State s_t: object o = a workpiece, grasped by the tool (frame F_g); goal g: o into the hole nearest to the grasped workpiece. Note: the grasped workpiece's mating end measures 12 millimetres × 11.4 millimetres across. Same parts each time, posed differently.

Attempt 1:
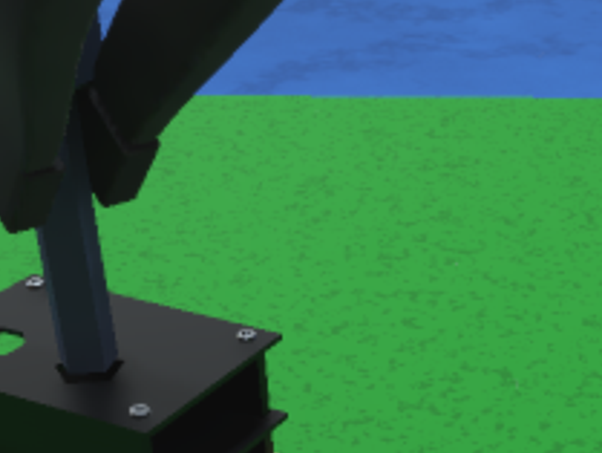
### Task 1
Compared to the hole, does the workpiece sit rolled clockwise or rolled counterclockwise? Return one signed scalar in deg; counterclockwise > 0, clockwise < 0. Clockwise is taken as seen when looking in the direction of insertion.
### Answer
0.0
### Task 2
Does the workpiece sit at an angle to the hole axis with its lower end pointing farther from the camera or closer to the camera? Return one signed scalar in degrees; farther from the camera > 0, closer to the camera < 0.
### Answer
0.0

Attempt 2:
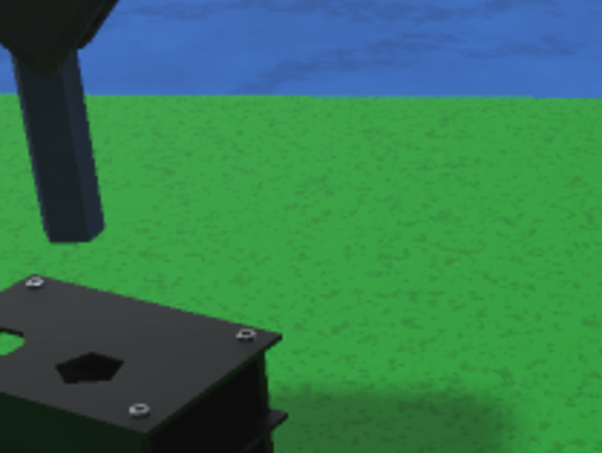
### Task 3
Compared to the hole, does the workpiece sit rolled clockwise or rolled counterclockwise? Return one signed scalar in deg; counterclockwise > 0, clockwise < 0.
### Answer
-2.8
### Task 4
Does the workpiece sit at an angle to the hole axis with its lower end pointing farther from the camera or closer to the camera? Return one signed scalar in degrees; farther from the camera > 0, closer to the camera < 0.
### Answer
0.0

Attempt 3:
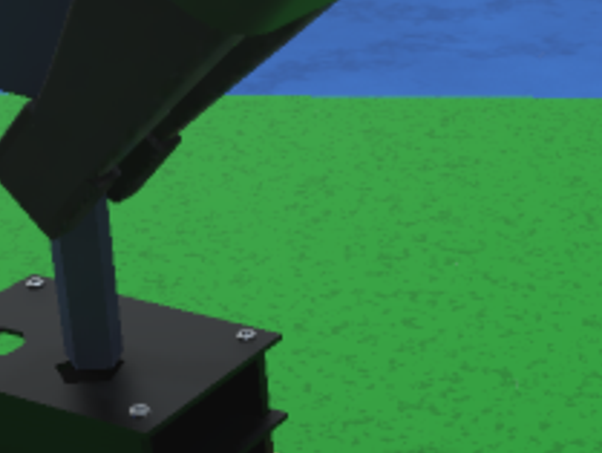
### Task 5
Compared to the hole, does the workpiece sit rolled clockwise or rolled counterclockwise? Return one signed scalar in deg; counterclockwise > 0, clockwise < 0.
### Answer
3.3
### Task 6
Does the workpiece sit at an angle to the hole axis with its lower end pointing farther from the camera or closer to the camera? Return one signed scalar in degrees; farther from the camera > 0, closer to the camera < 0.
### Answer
3.9

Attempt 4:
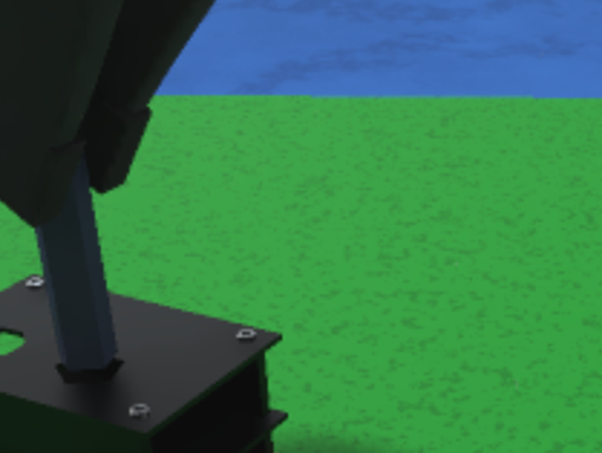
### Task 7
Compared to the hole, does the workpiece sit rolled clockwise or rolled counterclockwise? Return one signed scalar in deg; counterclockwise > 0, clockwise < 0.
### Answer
0.0
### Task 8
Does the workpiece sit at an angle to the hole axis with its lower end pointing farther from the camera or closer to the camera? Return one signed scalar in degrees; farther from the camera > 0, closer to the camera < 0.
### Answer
0.0
